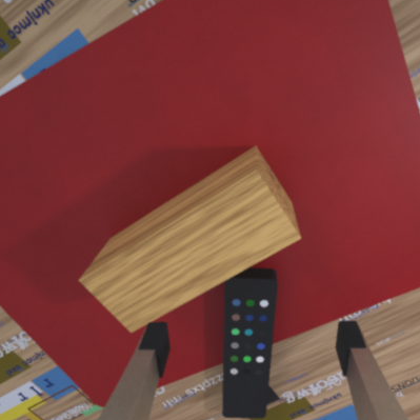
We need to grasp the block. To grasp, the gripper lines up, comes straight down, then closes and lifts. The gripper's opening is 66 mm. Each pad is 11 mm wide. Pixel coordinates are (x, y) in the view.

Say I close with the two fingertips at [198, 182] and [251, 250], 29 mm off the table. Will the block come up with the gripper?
Yes.
